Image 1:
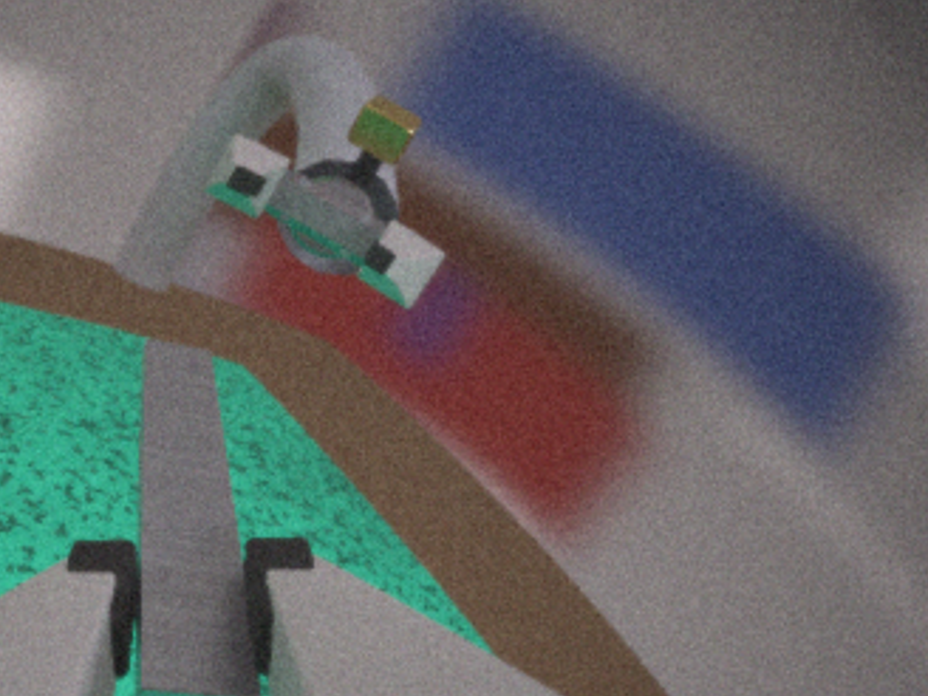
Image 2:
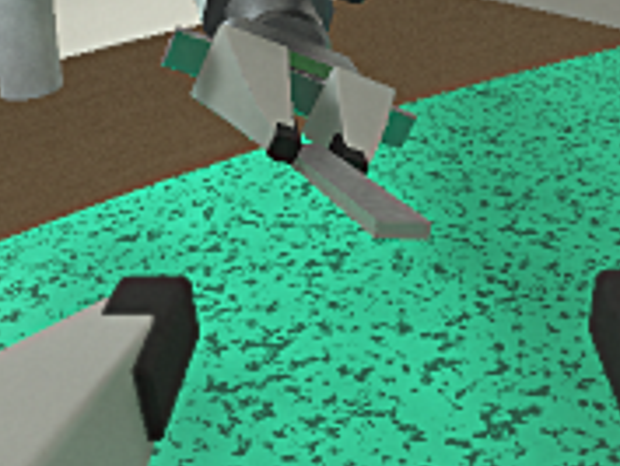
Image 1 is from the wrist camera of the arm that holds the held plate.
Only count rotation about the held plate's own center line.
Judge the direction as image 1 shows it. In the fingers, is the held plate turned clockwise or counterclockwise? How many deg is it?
14° clockwise
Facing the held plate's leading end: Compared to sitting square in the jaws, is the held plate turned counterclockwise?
Yes
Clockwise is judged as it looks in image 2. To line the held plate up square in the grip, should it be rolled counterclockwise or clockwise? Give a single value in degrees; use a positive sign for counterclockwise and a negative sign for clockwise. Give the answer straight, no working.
-14
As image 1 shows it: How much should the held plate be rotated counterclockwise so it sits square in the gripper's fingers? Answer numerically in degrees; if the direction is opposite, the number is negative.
14
